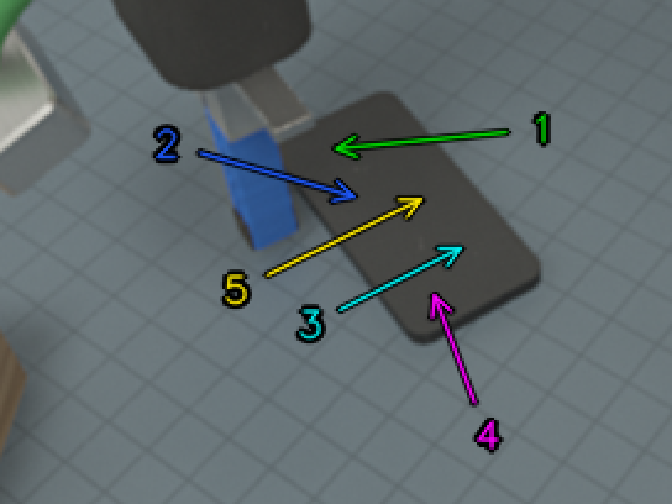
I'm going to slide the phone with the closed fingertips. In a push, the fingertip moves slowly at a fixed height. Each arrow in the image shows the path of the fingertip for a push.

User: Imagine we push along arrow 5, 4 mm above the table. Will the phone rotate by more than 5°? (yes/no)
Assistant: no
